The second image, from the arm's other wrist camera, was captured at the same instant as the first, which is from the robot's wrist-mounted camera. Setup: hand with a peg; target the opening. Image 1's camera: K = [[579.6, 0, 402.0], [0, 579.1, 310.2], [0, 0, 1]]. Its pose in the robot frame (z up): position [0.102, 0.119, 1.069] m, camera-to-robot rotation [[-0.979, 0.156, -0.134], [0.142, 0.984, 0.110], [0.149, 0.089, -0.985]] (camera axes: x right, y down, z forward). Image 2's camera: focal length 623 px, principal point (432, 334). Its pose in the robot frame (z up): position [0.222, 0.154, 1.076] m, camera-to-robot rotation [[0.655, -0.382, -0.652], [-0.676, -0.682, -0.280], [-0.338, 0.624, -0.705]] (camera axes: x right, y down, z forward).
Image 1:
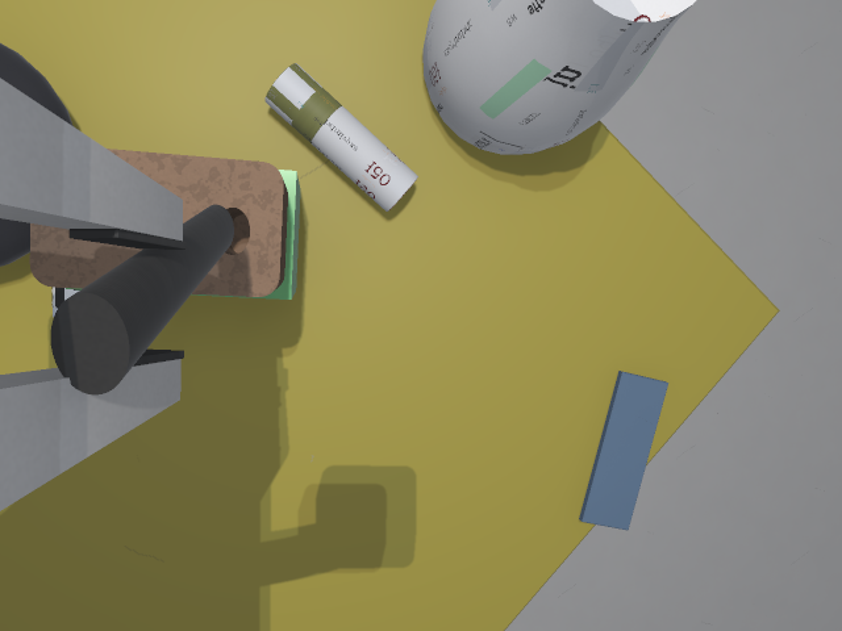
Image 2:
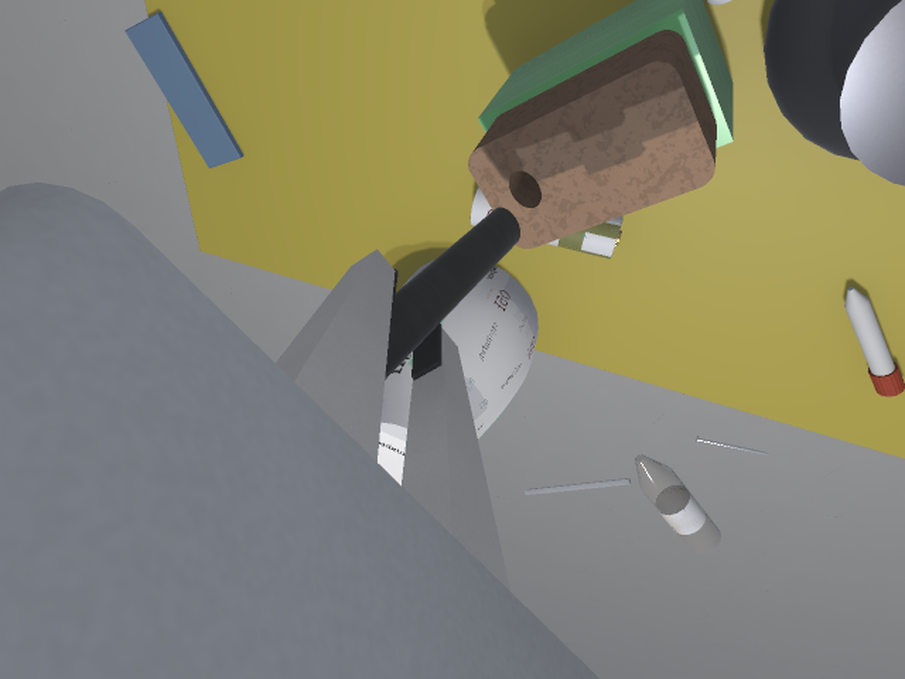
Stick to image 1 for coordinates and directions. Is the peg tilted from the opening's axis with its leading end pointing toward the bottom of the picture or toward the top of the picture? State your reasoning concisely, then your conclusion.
Leading end at (217, 229)
50 mm back along its center line: (168, 273)
If it were straight, that would be at (168, 214)
The difference has a component of 58.7 px toward the bottom of the picture
At about 5.81 px/mm, that's 58.7 / 5.81 = 10.1 mm
Its tail end leans asin(10.1 / 50) = 12° that way, so its leading end points toward the top of the picture
Final answer: Up
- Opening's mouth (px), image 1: (232, 231)
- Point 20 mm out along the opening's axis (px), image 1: (222, 227)
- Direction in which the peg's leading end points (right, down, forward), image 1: [-0.14, -0.29, 0.95]
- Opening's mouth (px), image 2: (525, 189)
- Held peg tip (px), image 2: (505, 226)
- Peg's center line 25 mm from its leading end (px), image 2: (474, 256)
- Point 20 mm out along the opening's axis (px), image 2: (510, 219)
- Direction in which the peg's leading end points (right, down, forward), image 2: [0.44, -0.46, 0.77]
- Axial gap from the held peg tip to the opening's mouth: 25.6 mm
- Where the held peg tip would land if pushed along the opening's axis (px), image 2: (525, 187)
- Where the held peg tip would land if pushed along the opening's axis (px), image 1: (231, 233)
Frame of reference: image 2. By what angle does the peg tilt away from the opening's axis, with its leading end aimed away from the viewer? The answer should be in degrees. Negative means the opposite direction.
7
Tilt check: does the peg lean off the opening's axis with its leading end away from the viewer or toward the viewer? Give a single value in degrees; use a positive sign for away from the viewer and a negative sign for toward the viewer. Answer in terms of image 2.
7
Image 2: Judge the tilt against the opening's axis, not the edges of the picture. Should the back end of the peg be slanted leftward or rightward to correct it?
It should be slanted rightward.
